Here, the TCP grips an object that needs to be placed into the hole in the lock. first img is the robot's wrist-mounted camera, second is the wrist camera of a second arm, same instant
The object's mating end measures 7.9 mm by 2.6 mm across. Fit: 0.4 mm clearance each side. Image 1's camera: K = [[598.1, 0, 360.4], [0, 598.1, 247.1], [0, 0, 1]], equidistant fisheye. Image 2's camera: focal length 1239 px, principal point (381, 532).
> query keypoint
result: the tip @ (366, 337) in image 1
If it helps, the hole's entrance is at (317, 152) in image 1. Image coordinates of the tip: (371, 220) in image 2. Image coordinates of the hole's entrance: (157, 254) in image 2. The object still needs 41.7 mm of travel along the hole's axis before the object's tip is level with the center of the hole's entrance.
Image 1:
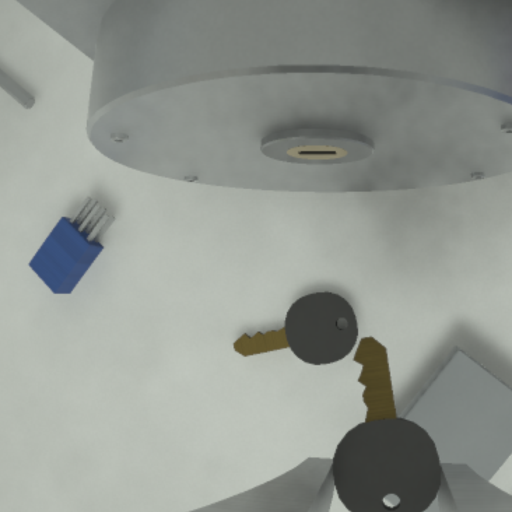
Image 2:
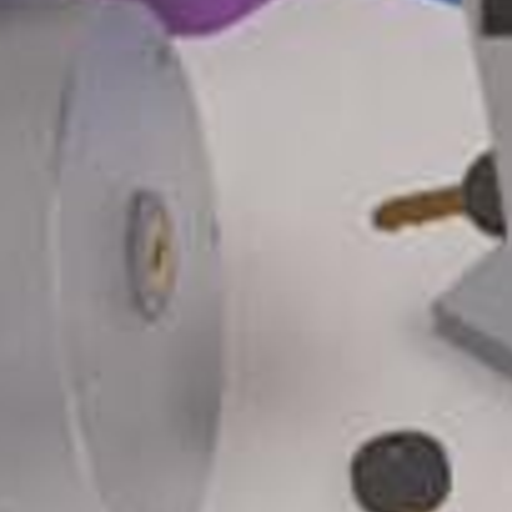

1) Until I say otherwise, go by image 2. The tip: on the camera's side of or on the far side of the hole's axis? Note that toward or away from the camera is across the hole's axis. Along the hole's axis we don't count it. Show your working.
Image 2: tip at (371, 220), hole at (157, 254)
Image 1: tip at (366, 337), hole at (317, 152)
Let g be the gap along the axis, d the offset away from image 2's camera, and s the offset downward in image 2
s ≈ -5.8 mm
In image 2 it looks 42.8 mm out along the axis: 0.96 g + 0.29 d = 42.8
In image 1 it looks 11.5 mm across the axis (right is positive): 0.8 d - 0.6 s = 11.5
Solving: g = 41.6 mm, d = 10.0 mm
Final answer: Far side

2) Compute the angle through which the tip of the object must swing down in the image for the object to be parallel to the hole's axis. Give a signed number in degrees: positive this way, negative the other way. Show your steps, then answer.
Tip at (371, 220)
20 mm back along its center line: (470, 199)
If it were straight, that would be at (471, 218)
The difference has a component of 18.9 px up in the image
At about 5.2 px/mm, that's 18.9 / 5.2 = 3.6 mm
Its tail end leans asin(3.6 / 20) = 10° that way, so its tip points down in the image
Final answer: -10
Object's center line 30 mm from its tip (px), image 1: (386, 467)
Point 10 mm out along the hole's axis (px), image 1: (316, 195)
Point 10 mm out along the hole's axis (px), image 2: (206, 253)
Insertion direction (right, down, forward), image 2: [-0.99, -0.01, 0.12]
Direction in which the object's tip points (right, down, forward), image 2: [-0.98, 0.18, 0.12]
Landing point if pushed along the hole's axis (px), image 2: (169, 224)
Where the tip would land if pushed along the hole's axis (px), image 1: (367, 154)

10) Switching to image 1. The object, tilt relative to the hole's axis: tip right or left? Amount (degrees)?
Left, 8 degrees
